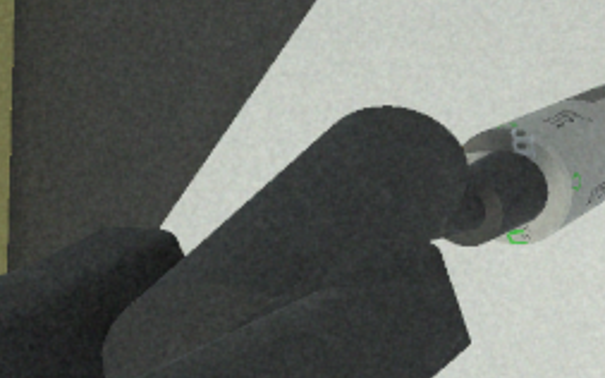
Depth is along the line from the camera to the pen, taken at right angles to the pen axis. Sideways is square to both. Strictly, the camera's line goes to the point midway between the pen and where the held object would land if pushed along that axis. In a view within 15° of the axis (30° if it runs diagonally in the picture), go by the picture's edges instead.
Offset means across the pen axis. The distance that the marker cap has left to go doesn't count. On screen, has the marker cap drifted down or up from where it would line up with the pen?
Up

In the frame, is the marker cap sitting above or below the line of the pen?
Above

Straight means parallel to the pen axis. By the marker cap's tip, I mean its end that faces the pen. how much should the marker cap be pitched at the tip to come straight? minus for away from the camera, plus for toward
+10°

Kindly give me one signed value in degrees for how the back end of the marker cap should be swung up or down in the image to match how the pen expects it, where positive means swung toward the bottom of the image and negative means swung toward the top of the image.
-14°
